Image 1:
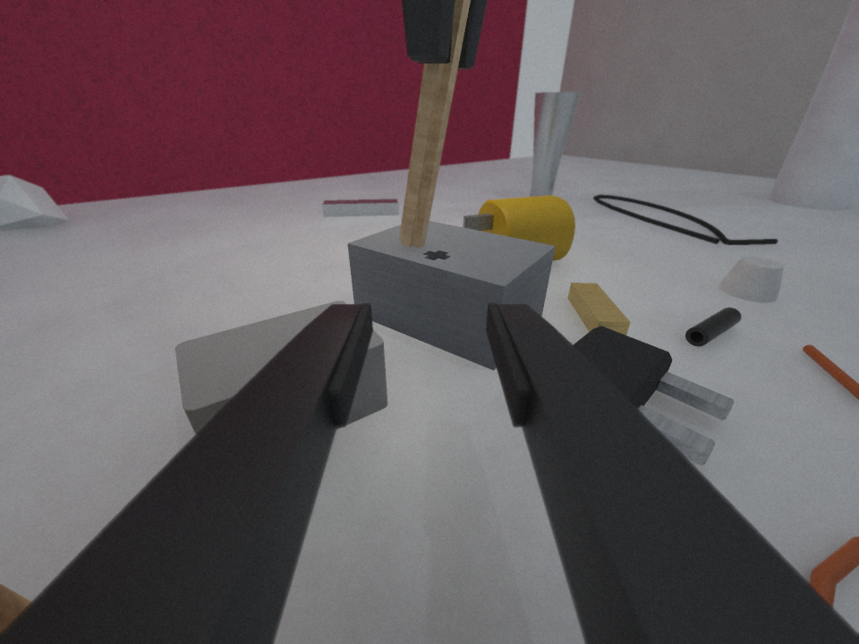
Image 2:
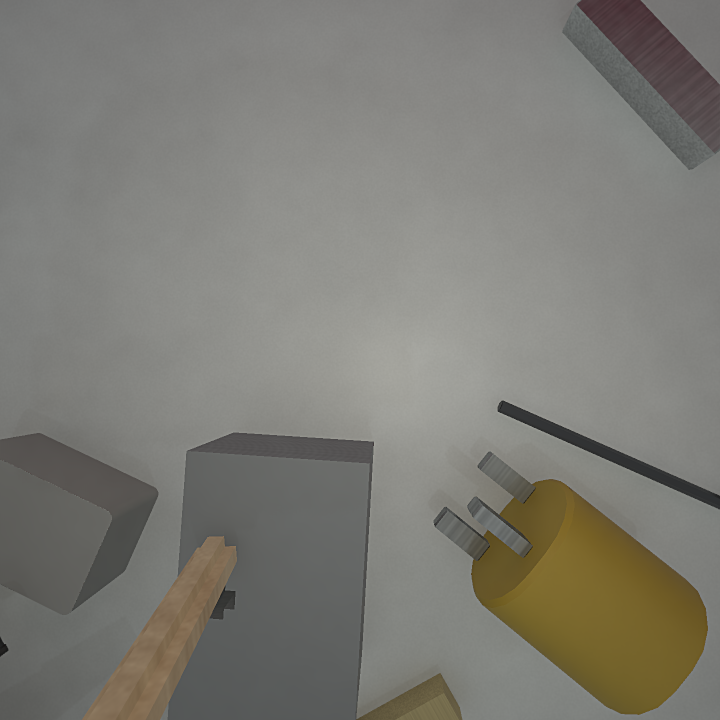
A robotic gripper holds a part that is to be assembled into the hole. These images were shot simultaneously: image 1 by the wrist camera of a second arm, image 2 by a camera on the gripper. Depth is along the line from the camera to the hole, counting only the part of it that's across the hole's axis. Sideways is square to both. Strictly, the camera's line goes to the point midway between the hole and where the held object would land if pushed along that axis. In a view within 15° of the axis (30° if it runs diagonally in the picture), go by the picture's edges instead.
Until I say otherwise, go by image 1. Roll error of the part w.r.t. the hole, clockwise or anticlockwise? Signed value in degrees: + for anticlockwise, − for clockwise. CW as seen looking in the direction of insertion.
5
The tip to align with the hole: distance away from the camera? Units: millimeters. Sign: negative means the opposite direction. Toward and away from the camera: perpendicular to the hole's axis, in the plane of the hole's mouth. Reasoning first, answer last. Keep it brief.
Image 1: tip at (411, 242), hole at (436, 255)
Image 2: tip at (217, 554), hole at (215, 598)
Let g be the gap along the axis, d the offset away from image 1's camera, and s the offset to the right in image 1
s ≈ -9.5 mm
In image 1 it looks 4.6 mm out along the axis: 0.94 g + 0.35 d + 0.01 s = 4.6
In image 2 it looks -7.3 mm out along the axis: 0.57 g - 0.77 d + 0.28 s = -7.3
Solving: g = 2.2 mm, d = 7.6 mm
=> -7.6
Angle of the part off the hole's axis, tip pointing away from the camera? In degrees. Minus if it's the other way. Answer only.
2
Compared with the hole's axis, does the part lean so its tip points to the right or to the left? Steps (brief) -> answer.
Tip at (411, 242)
50 mm back along its center line: (436, 93)
If it were straight, that would be at (409, 90)
The difference has a component of 27.5 px to the right
At about 3.16 px/mm, that's 27.5 / 3.16 = 8.7 mm
Its rear end leans asin(8.7 / 50) = 10° that way, so its tip points to the left
=> Left
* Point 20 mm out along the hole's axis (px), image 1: (437, 200)
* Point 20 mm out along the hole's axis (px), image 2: (175, 651)
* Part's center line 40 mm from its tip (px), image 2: (126, 711)
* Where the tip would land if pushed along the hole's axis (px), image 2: (220, 550)
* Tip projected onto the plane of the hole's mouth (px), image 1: (411, 248)
